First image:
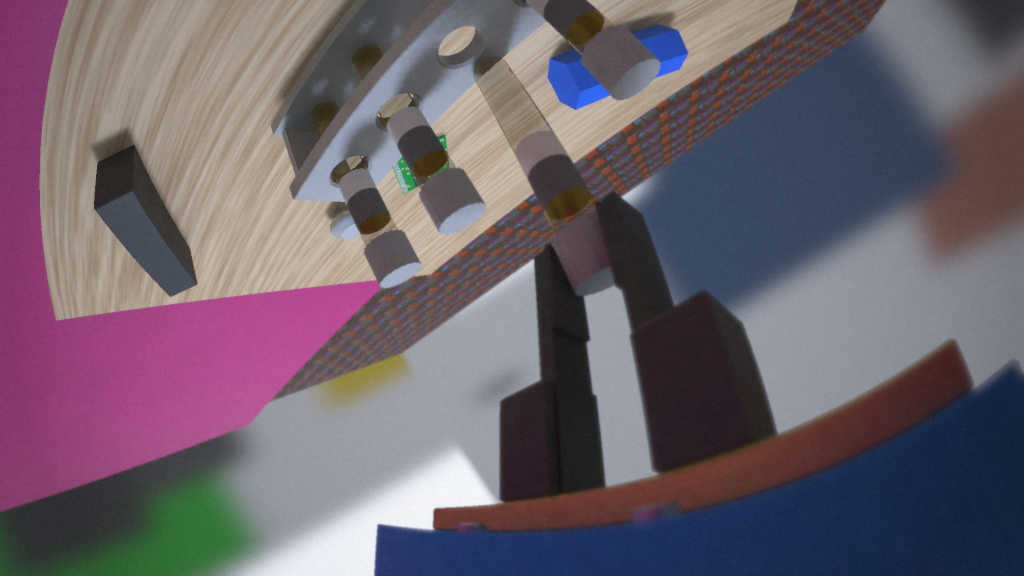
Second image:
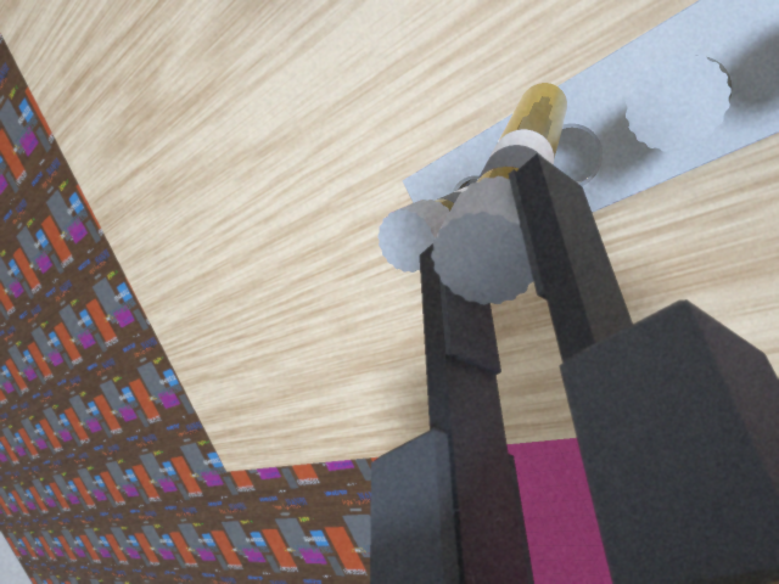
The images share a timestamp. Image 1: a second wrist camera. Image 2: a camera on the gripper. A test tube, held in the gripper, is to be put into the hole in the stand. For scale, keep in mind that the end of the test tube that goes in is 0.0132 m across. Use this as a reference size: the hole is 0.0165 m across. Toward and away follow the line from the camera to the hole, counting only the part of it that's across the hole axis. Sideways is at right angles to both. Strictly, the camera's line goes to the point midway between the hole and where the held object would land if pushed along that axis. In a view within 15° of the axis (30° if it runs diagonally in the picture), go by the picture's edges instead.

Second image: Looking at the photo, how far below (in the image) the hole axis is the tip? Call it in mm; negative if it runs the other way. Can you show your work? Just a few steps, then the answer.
Tip at [543, 106], hole at [568, 157]
Gap along the axis ≈ 2.9 mm
Pushed straight in, it lands at [545, 106]
Its miss has a component of 50.2 px toward the top of the picture
Scale that way ≈ 3.64 px/mm
Offset = 50.2 / 3.64 = 13.8 mm
=> -13.8
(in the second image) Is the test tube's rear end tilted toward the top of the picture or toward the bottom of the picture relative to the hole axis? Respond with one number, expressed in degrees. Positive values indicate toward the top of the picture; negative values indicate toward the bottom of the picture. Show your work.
Tip at [543, 106]
50 mm back along its center line: [517, 171]
If it were straight, that would be at [478, 117]
The difference has a component of 53.2 px toward the bottom of the picture
At about 5.0 px/mm, that's 53.2 / 5.0 = 10.6 mm
Its rear end leans asin(10.6 / 50) = 12° that way, so its tip points toward the top of the picture
=> -12
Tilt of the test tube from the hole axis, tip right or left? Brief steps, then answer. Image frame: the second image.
Tip at [543, 106]
50 mm back along its center line: [517, 171]
If it were straight, that would be at [478, 117]
The difference has a component of 40.7 px right
At about 4.64 px/mm, that's 40.7 / 4.64 = 8.8 mm
Its rear end leans asin(8.8 / 50) = 10° that way, so its tip points left
=> left
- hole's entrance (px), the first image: [462, 47]
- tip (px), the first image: [490, 70]
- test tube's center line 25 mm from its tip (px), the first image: [514, 110]
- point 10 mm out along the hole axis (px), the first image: [477, 64]
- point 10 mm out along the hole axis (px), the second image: [560, 161]
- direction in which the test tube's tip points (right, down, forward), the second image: [0.33, -0.55, 0.76]
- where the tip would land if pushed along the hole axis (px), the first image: [486, 66]
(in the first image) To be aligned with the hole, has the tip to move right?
no
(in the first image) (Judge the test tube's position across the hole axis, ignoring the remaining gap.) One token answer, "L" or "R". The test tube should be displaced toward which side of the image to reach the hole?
L
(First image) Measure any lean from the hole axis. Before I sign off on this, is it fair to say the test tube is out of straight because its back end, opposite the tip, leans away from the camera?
No
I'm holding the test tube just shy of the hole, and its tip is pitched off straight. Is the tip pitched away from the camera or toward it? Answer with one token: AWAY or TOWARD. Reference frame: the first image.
AWAY
